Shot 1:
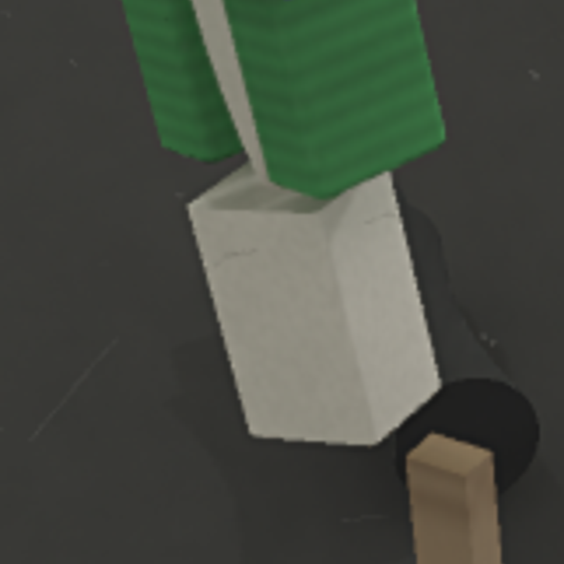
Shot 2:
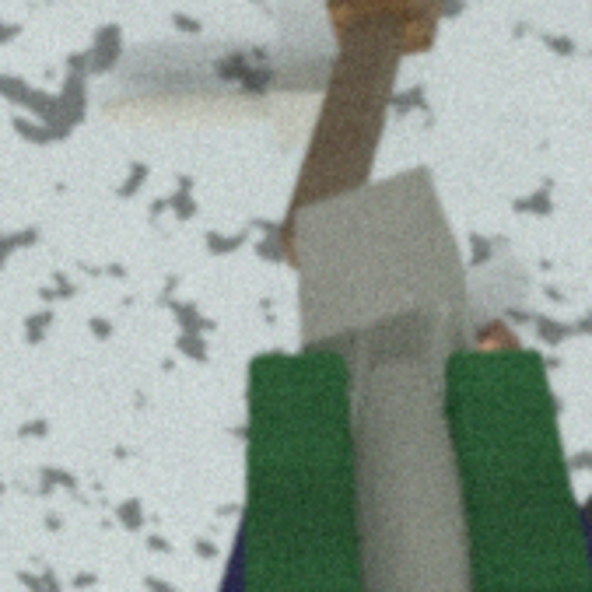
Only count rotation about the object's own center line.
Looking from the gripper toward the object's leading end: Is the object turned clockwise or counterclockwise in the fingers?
counterclockwise

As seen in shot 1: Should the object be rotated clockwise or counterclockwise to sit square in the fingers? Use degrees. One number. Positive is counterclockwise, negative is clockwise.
-21.8
